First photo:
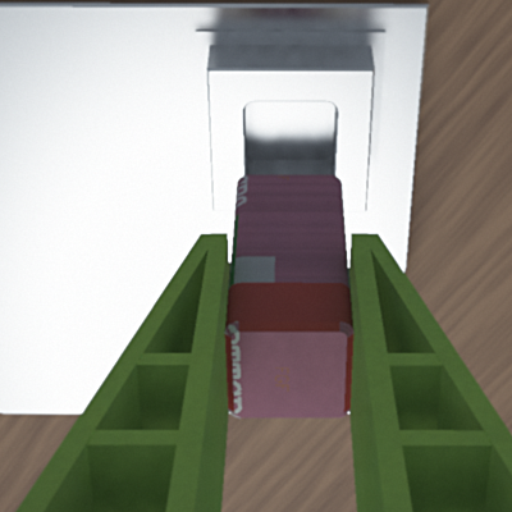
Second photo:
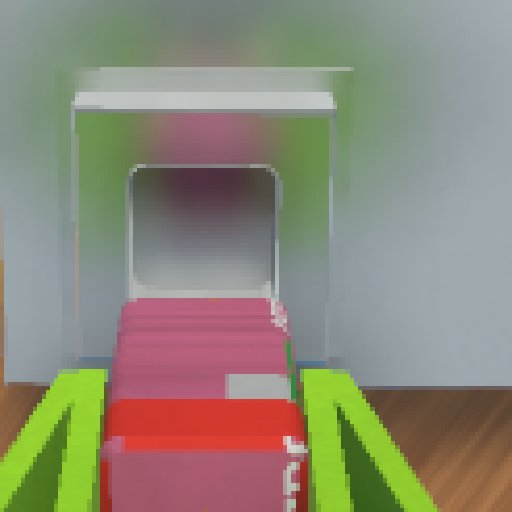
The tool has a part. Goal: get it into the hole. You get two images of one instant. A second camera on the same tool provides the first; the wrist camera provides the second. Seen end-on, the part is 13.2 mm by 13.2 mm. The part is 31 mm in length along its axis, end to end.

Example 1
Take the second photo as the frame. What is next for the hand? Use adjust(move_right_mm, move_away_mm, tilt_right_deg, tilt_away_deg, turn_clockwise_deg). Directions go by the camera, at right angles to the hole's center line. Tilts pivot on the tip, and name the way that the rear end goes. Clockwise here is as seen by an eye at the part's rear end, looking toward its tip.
adjust(-0.3, -4.0, 0, 0, 0)
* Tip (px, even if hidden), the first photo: (289, 217)
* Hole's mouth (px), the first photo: (290, 144)
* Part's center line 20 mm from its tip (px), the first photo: (289, 312)
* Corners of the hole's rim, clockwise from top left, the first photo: (243, 102), (337, 102), (334, 183), (245, 183)
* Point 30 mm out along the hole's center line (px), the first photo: (291, 259)
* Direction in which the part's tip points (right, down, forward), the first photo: [0.01, -0.60, 0.80]
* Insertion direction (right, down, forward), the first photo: [0.00, -0.60, 0.80]
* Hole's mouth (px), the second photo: (202, 240)
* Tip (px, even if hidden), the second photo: (203, 376)
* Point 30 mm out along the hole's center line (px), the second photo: (200, 342)
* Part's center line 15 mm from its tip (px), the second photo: (203, 445)
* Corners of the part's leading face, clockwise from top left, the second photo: (129, 305), (278, 305), (276, 445), (131, 445)
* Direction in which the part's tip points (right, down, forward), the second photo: [0.01, -0.39, 0.92]
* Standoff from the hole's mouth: 26.4 mm
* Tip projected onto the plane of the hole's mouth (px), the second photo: (205, 282)
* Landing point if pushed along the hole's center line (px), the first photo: (288, 119)
